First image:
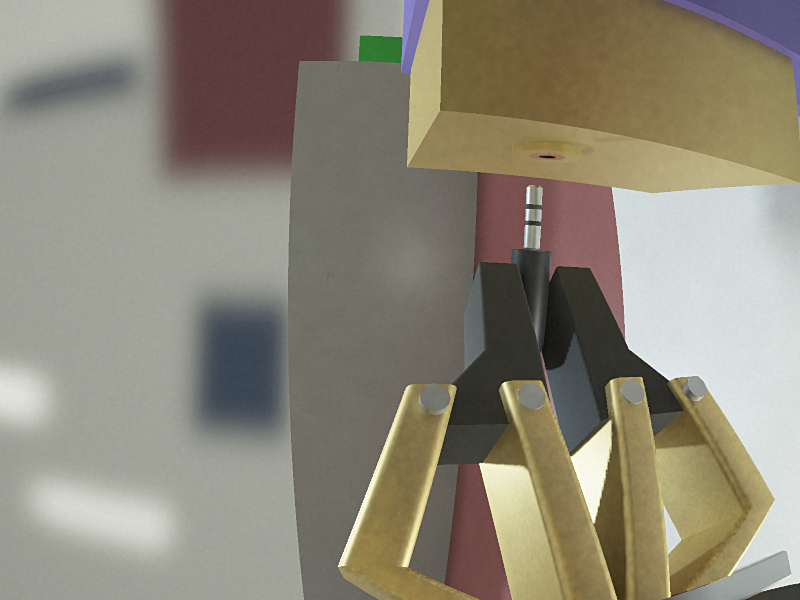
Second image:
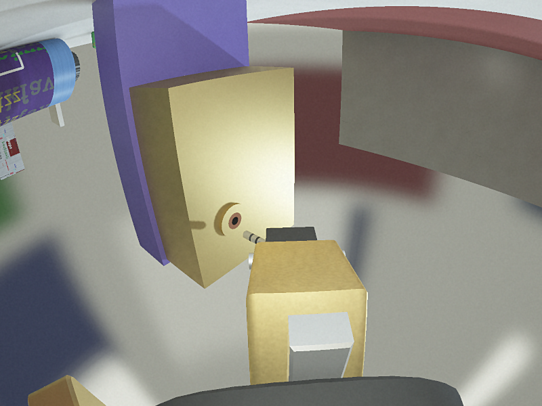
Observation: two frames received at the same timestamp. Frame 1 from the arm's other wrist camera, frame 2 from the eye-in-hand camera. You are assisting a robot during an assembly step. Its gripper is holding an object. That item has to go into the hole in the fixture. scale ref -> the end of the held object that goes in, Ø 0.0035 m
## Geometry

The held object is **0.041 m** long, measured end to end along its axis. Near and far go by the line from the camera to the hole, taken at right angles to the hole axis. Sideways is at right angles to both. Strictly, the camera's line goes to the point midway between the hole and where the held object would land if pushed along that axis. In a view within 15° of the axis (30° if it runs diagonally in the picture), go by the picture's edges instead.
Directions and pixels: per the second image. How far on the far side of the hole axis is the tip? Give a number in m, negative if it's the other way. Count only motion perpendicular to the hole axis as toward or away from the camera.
0.002

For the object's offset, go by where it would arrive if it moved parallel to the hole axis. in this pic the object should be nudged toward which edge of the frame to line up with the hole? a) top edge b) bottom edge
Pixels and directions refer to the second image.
a

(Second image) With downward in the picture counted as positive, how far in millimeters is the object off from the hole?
+3 mm
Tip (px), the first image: (534, 185)
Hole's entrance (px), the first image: (547, 156)
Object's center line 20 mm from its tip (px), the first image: (529, 277)
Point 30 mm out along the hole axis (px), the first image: (540, 291)
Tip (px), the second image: (244, 233)
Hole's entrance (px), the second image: (235, 220)
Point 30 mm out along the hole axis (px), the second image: (288, 246)
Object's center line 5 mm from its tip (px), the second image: (253, 238)
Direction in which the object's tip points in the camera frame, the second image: [-0.76, -0.30, 0.57]
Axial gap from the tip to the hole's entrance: 0.007 m
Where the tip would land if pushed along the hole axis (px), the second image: (233, 228)
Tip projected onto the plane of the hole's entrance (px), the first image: (535, 154)

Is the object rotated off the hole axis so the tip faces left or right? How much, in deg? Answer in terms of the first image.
0°
